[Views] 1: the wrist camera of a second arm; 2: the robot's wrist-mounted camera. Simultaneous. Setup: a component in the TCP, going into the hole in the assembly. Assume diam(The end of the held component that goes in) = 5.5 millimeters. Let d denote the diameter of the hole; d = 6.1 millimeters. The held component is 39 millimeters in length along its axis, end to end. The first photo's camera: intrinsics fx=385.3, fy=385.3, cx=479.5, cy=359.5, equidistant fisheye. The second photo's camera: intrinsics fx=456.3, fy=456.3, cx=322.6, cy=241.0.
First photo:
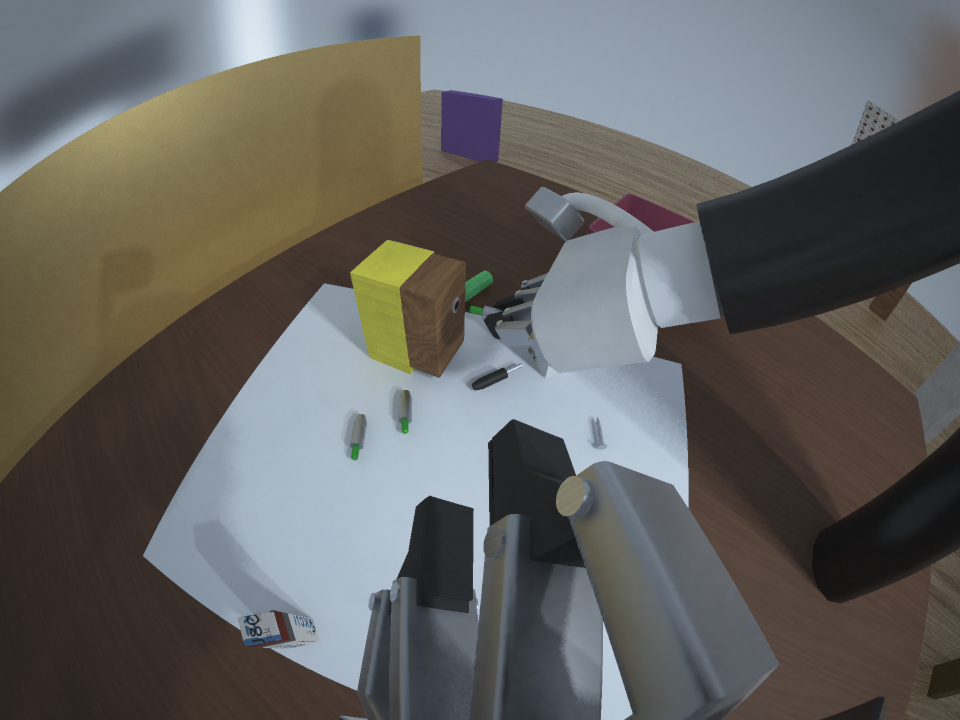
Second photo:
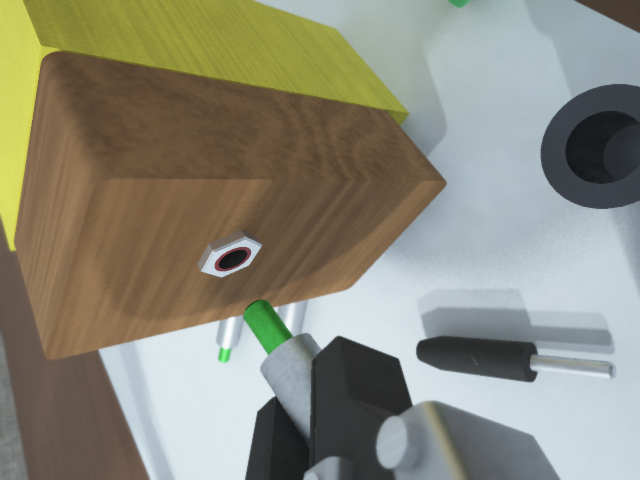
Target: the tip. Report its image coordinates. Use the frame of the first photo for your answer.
(469, 308)

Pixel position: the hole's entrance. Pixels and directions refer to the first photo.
(456, 305)

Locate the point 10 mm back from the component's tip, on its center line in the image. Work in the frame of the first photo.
(482, 312)

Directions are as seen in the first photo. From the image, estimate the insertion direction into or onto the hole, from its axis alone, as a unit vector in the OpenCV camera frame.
[-0.91, -0.33, 0.23]

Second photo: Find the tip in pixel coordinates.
(253, 306)

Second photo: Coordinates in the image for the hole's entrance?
(233, 259)

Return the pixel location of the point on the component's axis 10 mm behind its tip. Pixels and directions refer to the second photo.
(283, 349)

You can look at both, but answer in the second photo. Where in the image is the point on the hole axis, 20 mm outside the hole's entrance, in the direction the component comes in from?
(279, 347)

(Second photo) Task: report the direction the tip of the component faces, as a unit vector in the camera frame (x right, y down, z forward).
[-0.58, -0.68, 0.45]

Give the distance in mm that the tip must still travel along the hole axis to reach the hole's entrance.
11.1 mm

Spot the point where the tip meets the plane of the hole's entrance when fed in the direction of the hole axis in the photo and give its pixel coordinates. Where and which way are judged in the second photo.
(229, 259)

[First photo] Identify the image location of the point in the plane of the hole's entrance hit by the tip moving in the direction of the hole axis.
(456, 304)

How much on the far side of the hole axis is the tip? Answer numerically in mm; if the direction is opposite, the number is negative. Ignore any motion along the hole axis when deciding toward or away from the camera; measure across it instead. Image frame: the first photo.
-0.6

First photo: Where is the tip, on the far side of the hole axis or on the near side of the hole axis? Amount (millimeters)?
0.6 mm to the near side

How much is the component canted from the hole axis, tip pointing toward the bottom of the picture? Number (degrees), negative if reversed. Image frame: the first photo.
+3.2

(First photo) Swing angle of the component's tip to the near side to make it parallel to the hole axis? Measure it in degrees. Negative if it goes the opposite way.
-7.0

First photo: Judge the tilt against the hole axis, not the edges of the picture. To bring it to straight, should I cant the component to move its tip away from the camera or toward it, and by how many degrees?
Tip away from the camera, 7.0°

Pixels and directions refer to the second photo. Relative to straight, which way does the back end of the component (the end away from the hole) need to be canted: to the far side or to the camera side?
Far side

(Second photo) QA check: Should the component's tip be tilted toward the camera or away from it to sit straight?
The tip should be tilted 4.2° toward the camera.
